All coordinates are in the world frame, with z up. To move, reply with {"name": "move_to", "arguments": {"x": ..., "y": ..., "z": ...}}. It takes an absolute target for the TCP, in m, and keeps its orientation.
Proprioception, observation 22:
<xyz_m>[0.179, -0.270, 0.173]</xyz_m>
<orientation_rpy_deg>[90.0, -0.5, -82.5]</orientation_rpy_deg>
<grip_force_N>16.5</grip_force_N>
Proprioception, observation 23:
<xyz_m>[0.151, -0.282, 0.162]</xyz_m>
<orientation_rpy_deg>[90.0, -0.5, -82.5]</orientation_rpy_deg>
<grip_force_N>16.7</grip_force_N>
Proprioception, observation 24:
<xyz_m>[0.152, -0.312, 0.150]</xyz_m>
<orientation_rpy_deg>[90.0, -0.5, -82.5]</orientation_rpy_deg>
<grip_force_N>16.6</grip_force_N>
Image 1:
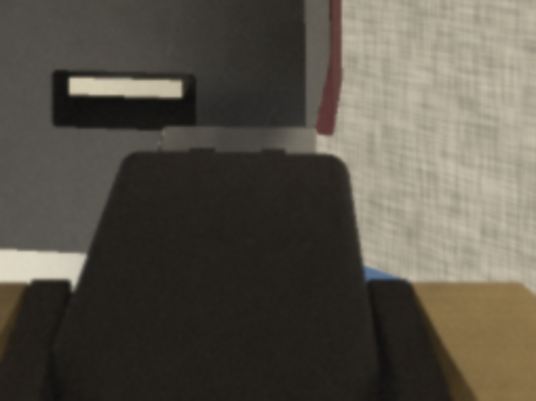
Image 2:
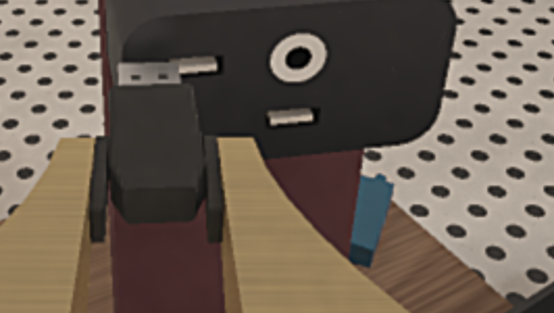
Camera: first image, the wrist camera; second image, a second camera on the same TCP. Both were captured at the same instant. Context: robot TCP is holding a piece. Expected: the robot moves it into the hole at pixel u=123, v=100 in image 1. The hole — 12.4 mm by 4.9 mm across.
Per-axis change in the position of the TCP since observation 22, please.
[-0.027, -0.042, -0.023]
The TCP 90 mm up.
{"name": "move_to", "arguments": {"x": 0.152, "y": -0.312, "z": 0.240}}
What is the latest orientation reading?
[90.0, -0.5, -82.5]
